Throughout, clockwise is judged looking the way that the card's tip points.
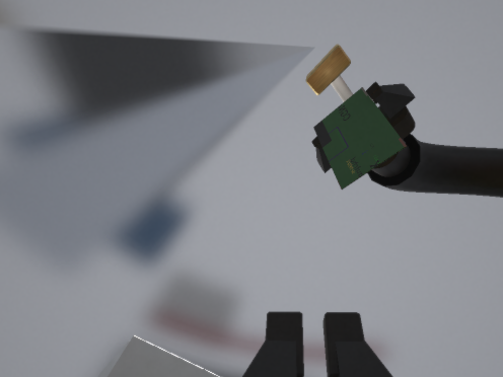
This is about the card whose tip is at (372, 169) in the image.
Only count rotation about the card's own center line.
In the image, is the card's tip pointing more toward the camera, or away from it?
toward
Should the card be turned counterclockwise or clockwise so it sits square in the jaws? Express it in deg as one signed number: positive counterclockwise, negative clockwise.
-6
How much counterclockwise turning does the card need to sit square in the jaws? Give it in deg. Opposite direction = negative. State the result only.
-6
